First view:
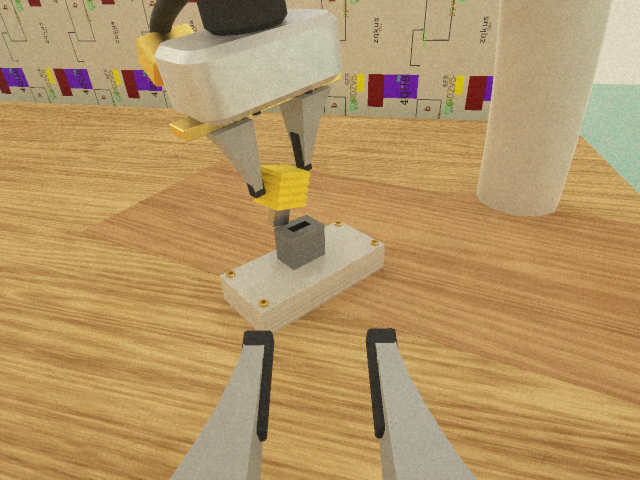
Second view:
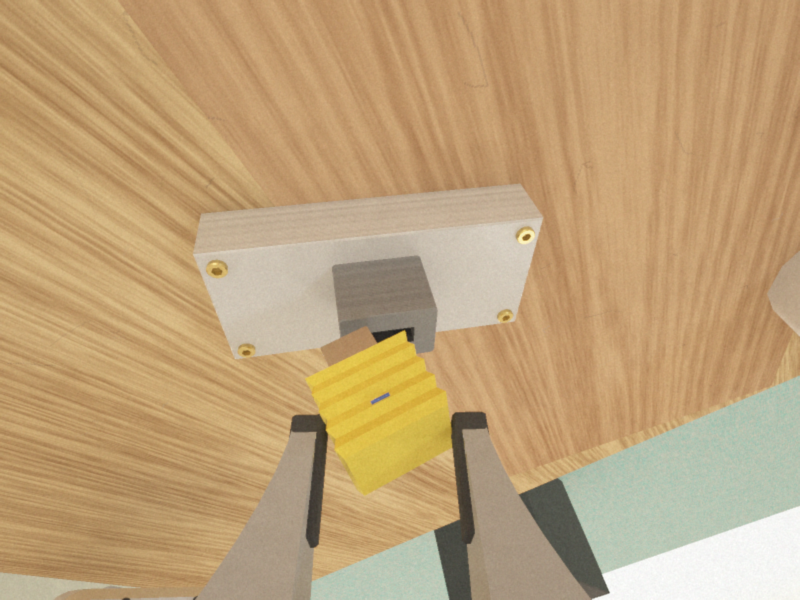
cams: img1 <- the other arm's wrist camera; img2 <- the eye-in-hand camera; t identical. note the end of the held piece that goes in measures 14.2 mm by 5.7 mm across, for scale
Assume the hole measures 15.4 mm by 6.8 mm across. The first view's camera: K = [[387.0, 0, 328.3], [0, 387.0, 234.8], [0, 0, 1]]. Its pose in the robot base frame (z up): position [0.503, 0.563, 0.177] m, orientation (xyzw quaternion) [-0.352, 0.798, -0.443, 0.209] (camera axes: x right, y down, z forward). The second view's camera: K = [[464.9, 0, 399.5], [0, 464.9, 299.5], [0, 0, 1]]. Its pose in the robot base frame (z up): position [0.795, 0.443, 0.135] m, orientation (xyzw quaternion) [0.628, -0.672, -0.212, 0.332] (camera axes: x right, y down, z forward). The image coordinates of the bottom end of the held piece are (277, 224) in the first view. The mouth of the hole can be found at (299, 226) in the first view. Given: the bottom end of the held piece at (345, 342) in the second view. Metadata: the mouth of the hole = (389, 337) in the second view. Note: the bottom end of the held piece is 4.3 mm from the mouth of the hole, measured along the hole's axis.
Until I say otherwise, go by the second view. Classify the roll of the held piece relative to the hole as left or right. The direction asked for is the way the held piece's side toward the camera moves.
Left
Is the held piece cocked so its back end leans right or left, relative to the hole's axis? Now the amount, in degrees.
16° right
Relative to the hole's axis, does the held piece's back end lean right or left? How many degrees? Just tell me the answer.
16° right
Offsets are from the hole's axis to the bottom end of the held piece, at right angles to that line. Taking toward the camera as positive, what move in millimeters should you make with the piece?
-6.7 mm
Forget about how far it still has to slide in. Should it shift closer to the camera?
No
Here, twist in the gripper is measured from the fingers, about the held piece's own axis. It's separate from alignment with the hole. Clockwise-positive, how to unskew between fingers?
+10°
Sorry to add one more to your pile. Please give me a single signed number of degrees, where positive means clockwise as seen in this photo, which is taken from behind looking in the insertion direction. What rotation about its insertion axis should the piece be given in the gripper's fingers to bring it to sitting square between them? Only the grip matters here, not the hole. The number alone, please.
10
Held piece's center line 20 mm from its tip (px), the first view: (281, 195)
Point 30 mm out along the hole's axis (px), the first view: (296, 185)
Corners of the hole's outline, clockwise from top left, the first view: (287, 228), (304, 220), (311, 224), (293, 232)
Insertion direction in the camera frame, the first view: [0.02, 0.85, 0.52]
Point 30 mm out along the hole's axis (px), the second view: (408, 426)
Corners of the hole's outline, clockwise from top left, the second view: (363, 333), (414, 326), (414, 341), (364, 348)
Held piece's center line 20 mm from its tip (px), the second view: (373, 395)
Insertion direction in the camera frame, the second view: [-0.18, -0.70, 0.69]
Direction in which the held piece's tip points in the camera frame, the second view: [-0.44, -0.61, 0.66]
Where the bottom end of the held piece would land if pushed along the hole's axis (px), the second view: (344, 330)
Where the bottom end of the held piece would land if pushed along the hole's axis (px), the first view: (278, 230)
